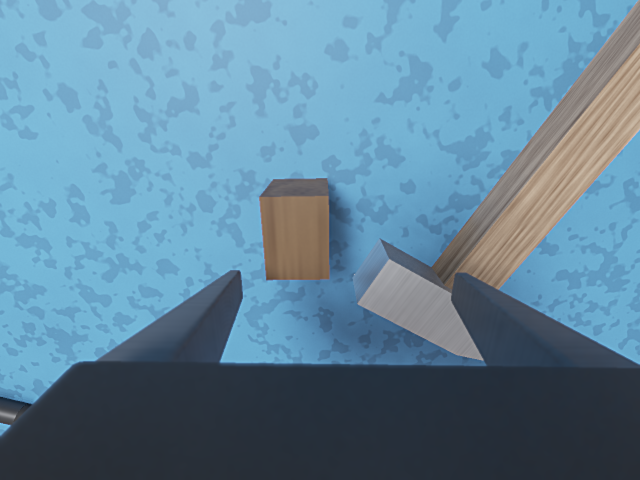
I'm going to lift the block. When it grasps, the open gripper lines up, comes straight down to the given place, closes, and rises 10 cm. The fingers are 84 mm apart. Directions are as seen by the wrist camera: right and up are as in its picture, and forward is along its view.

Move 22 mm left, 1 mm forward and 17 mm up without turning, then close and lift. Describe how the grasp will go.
The fingers miss it, and close on air.

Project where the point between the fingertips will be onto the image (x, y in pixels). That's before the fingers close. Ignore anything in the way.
[291, 241]
